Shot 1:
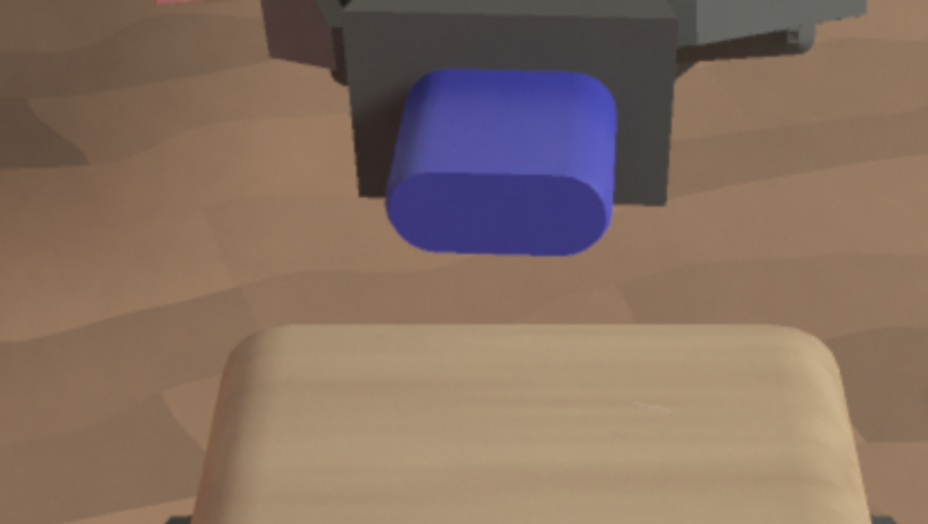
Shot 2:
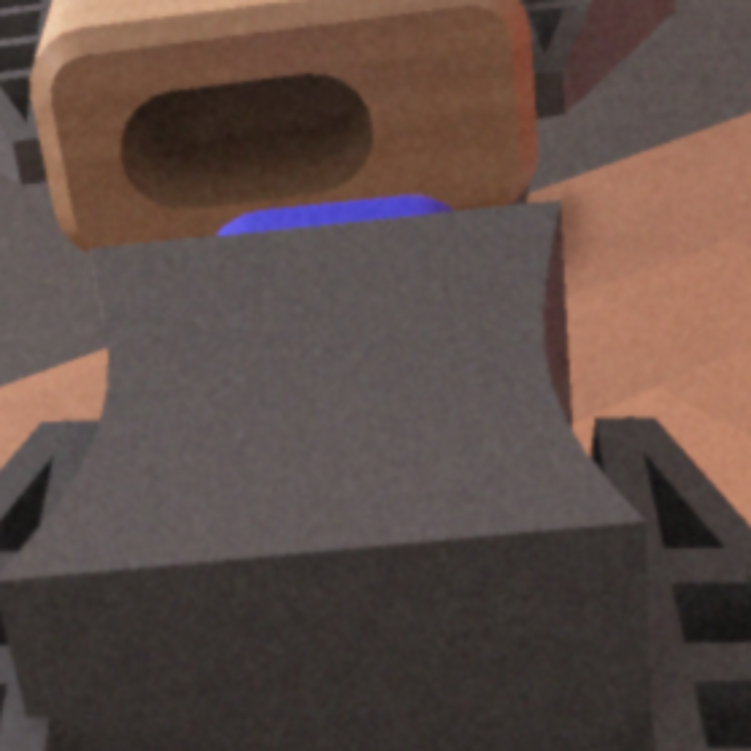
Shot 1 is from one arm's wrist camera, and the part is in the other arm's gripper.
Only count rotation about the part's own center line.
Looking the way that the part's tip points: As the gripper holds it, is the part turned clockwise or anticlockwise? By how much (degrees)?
6 degrees anticlockwise
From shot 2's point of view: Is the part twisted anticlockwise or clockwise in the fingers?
anticlockwise
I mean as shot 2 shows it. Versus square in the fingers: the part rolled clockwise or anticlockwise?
anticlockwise
